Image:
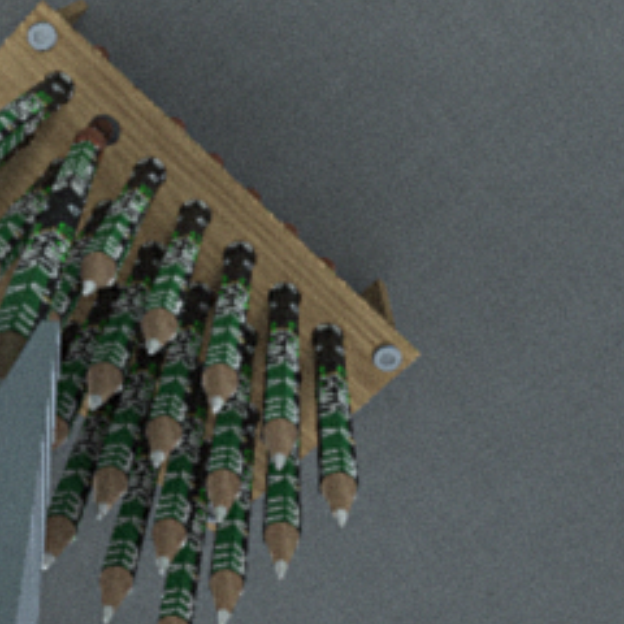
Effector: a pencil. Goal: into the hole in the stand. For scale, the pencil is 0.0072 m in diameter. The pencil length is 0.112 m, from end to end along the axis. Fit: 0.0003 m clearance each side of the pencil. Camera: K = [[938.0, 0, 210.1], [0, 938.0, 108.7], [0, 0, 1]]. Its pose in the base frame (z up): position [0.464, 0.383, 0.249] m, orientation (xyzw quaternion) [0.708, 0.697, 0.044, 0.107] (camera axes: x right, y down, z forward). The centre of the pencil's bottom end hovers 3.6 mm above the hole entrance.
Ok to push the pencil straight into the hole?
Not yet. Swing the pencil's back end 7 degrees to the left, pivoting on its leading end. Move the pencil 2.5 mm to the right and 1.6 mm toward the top of the picture. Then push it straight in.
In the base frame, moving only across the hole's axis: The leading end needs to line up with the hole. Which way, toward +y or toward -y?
+y
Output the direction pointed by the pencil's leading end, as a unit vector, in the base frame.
[-0.01, -0.12, -0.99]
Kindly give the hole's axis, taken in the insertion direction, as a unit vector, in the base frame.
[0.00, 0.00, -1.00]
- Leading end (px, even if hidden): x=90, y=141
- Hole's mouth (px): x=103, y=131
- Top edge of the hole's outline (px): x=103, y=114
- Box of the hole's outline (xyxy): [87, 115, 120, 147]
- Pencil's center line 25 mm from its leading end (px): x=78, y=173
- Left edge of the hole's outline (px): x=87, y=131
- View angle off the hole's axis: 18 degrees
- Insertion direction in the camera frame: [0.09, -0.21, 0.97]
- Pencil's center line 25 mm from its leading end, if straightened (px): x=63, y=172
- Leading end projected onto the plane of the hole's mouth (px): x=93, y=138
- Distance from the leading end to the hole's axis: 2.9 mm
